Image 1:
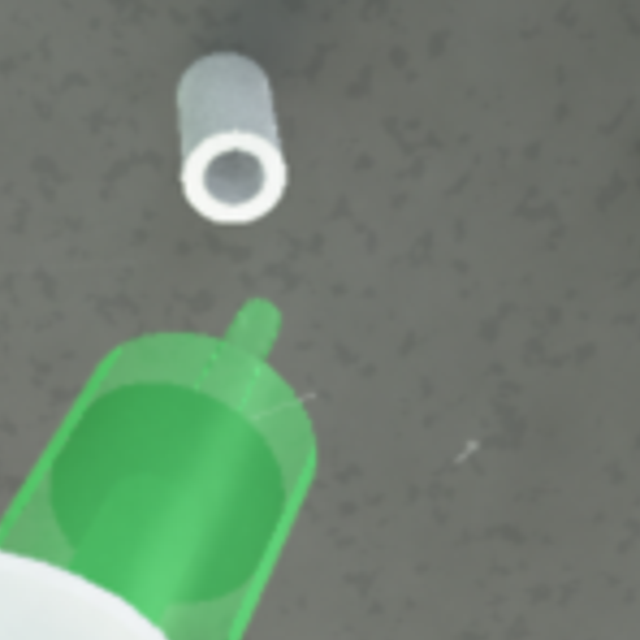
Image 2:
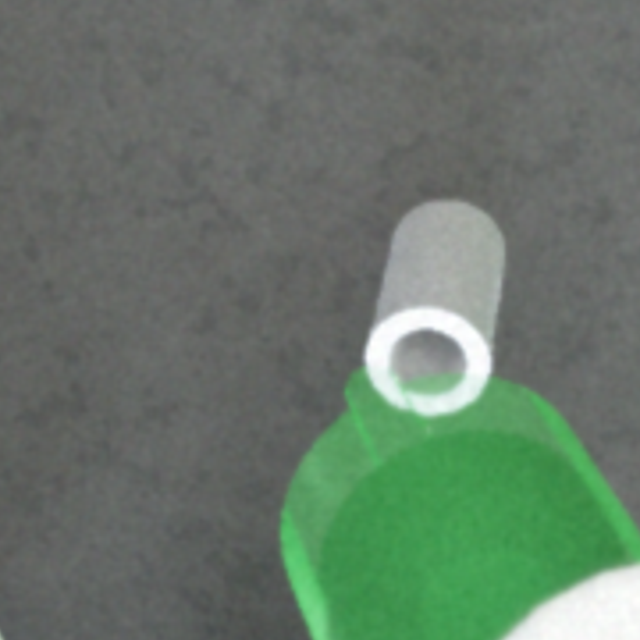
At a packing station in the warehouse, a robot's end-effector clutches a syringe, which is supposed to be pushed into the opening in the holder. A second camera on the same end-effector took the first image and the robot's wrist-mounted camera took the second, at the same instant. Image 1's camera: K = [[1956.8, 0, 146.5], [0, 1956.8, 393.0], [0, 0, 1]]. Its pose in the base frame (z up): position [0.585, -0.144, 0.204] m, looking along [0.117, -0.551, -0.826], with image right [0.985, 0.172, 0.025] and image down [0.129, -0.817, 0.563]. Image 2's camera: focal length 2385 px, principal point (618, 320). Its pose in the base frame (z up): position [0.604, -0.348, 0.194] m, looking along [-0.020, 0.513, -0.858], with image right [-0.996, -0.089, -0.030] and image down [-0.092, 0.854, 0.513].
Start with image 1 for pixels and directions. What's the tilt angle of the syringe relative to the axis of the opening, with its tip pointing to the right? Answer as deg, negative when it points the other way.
20.9
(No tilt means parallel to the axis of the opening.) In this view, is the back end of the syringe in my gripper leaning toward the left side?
Yes
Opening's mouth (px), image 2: (428, 362)
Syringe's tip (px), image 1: (261, 316)
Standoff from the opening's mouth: 15.8 mm
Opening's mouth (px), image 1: (234, 177)
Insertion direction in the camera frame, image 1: [-0.02, -0.56, 0.83]
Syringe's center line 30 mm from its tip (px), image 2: (474, 584)
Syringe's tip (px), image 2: (371, 388)
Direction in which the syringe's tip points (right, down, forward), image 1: [0.33, -0.57, 0.75]
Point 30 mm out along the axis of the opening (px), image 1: (253, 328)
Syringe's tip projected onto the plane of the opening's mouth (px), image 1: (250, 239)
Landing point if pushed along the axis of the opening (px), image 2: (393, 288)
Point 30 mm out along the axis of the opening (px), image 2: (388, 572)
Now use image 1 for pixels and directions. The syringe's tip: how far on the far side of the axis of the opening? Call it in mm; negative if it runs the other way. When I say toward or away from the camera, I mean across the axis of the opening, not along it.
7.8
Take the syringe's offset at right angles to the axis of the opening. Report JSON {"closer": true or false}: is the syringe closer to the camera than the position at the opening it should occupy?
{"closer": false}
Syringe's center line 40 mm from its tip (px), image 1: (128, 565)
